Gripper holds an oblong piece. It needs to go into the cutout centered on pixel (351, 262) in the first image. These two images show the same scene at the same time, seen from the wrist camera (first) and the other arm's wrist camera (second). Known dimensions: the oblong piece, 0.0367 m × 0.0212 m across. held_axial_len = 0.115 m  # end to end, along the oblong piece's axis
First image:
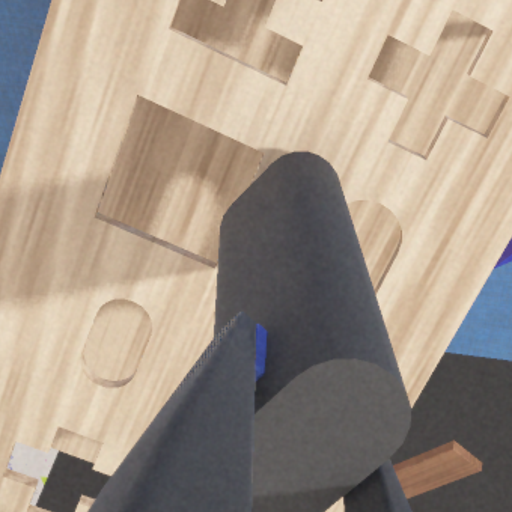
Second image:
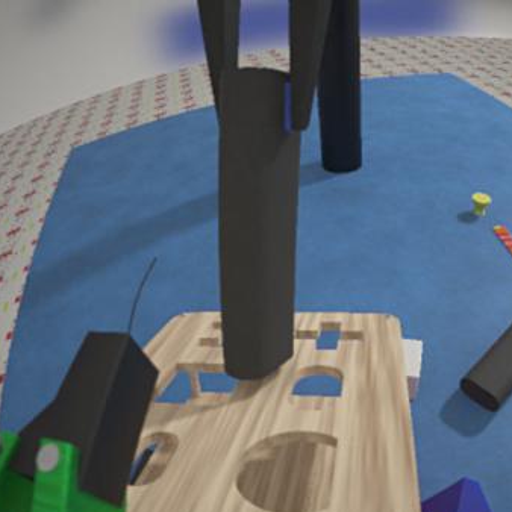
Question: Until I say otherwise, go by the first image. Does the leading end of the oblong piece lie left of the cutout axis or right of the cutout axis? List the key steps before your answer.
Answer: Tip at (280, 212), cutout at (351, 262)
Gap along the axis ≈ 7.8 mm
Pushed straight in, it lands at (280, 203)
Its miss has a component of 68.7 px left
Scale that way ≈ 3.6 px/mm
Offset = 68.7 / 3.6 = 19.1 mm
Answer: left
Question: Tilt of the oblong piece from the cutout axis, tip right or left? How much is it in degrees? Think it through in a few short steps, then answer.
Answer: Tip at (280, 212)
50 mm back along its center line: (288, 286)
If it were straight, that would be at (273, 280)
The difference has a component of 14.5 px right
At about 4.6 px/mm, that's 14.5 / 4.6 = 3.2 mm
Its rear end leans asin(3.2 / 50) = 4° that way, so its tip points left
Answer: 4° left
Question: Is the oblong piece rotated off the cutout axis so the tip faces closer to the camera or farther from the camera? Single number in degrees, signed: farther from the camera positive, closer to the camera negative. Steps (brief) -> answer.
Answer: Tip at (280, 212)
50 mm back along its center line: (288, 286)
If it were straight, that would be at (273, 280)
The difference has a component of 7.1 px farther from the camera
At about 4.33 px/mm, that's 7.1 / 4.33 = 1.6 mm
Its rear end leans asin(1.6 / 50) = 2° that way, so its tip points closer to the camera
Answer: -2
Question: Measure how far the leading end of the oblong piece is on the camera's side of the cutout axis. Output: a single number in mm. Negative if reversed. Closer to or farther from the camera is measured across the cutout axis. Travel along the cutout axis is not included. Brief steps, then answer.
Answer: The first image: tip at (280, 212), cutout at (351, 262)
The second image: tip at (259, 360), cutout at (316, 386)
Let g be the gap along the axis, d the offset away from the first image's camera, and s the offset to the right in the first image
s ≈ -19.1 mm
In the first image it looks -15.4 mm out along the axis: 0.34 g + 0.93 d + 0.1 s = -15.4
In the second image it looks 12.0 mm out along the axis: 0.86 g - 0.48 d + 0.16 s = 12.0
Solving: g = 7.8 mm, d = -17.4 mm
Answer: 17.4
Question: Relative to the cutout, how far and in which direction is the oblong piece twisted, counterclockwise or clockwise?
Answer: It's twisted 21° clockwise.
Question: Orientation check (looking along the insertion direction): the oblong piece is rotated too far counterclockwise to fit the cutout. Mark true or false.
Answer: False
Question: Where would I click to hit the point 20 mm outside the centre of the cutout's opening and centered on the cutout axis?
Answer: (354, 288)
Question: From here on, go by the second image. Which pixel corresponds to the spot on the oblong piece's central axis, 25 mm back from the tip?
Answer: (258, 304)
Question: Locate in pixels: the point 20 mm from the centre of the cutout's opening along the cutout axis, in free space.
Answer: (314, 341)
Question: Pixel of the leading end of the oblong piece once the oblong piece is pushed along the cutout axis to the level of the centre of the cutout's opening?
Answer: (261, 376)
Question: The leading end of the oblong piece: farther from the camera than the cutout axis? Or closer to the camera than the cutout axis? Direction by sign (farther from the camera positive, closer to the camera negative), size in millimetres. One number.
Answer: 12.1
